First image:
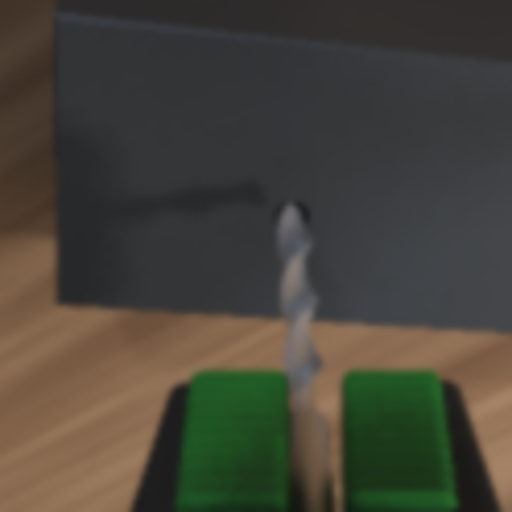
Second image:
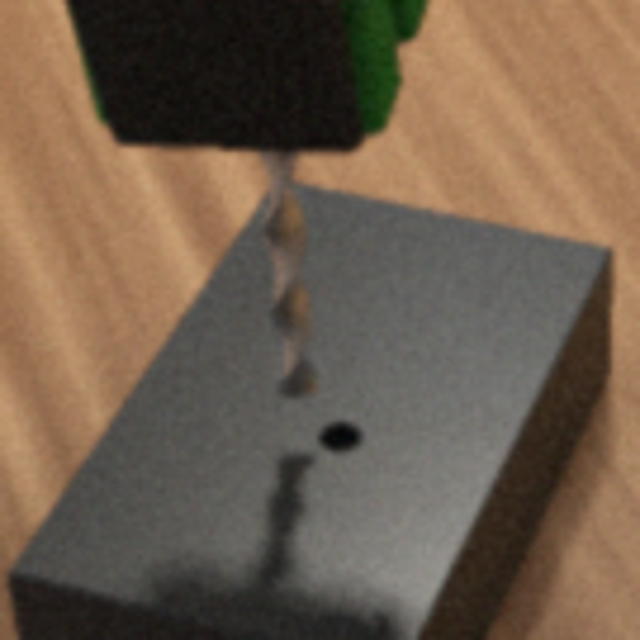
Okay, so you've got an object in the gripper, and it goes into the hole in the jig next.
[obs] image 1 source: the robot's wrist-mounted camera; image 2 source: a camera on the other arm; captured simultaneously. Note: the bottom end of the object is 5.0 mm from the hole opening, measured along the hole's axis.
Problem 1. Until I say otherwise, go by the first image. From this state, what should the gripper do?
Move the object 0.004 m to the far side. Then push it straight in.
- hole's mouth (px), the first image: [291, 216]
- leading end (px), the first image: [292, 217]
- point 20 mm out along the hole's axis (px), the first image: [303, 343]
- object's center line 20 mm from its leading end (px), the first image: [302, 350]
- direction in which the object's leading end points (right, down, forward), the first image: [-0.09, -0.70, 0.71]
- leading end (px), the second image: [297, 391]
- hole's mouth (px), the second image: [340, 437]
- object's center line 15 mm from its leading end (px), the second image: [285, 259]
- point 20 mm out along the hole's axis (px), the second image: [328, 261]
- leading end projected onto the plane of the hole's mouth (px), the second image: [301, 433]
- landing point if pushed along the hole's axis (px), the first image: [290, 189]
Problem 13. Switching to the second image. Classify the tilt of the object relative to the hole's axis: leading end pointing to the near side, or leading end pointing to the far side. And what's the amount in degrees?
1° to the far side
